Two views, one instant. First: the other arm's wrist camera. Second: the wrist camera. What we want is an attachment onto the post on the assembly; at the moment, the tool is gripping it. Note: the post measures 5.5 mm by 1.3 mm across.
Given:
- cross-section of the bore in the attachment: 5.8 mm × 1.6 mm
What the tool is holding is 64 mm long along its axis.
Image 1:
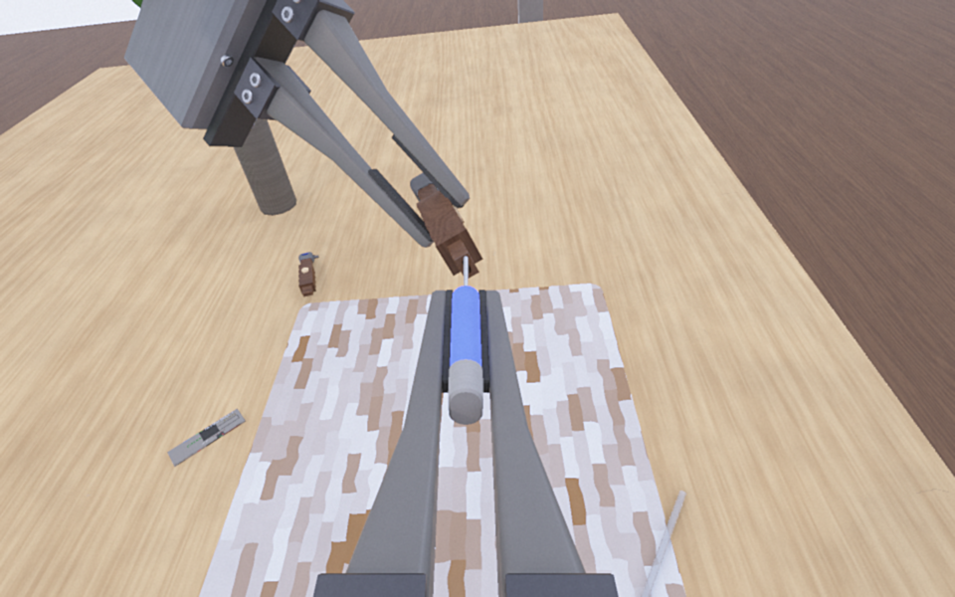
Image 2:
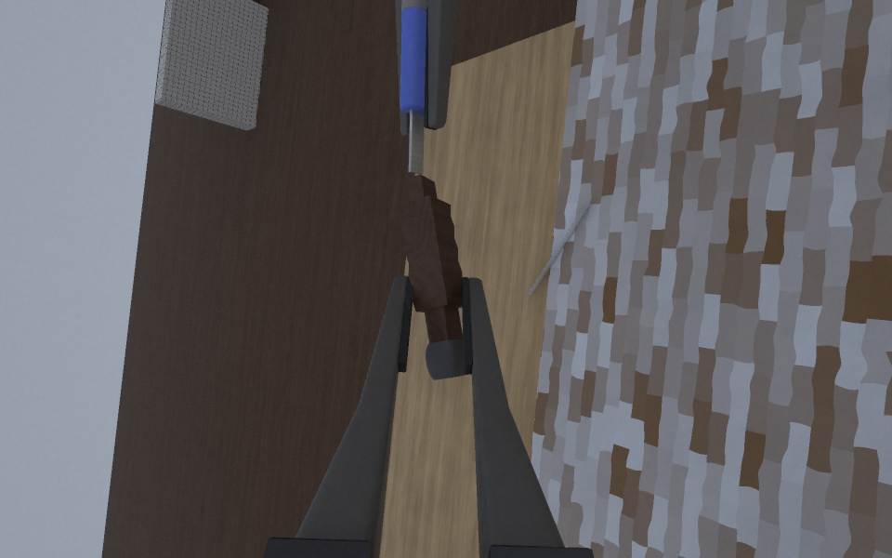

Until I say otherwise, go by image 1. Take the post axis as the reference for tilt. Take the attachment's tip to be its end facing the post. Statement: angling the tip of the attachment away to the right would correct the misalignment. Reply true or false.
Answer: false
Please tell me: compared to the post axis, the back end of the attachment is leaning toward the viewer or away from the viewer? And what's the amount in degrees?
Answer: away, 1°
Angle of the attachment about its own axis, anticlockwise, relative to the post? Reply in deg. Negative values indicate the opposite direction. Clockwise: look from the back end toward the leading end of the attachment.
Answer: -25
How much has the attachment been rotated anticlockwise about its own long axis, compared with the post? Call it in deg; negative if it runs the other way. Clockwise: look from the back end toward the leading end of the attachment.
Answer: -25
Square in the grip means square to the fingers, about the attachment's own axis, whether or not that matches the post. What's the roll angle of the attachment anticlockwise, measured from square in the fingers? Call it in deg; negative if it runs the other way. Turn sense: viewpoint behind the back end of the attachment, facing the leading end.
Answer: 29
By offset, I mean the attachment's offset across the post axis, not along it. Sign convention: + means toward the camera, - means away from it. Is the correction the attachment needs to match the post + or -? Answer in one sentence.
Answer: The correction is +.
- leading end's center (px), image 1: (467, 266)
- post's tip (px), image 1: (465, 263)
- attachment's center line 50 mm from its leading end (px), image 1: (432, 201)
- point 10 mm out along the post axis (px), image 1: (465, 247)
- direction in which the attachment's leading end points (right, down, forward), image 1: [0.27, 0.57, -0.78]
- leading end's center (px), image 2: (421, 180)
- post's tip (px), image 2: (415, 173)
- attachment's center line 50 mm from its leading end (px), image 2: (444, 331)
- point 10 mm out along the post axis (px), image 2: (415, 203)
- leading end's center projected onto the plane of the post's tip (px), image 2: (421, 174)
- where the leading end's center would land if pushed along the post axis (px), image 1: (467, 270)
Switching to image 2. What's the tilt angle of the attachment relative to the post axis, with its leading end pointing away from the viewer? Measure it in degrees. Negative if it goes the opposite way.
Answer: 13
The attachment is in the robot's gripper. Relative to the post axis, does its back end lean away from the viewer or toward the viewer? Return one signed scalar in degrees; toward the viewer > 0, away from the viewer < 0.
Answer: 13
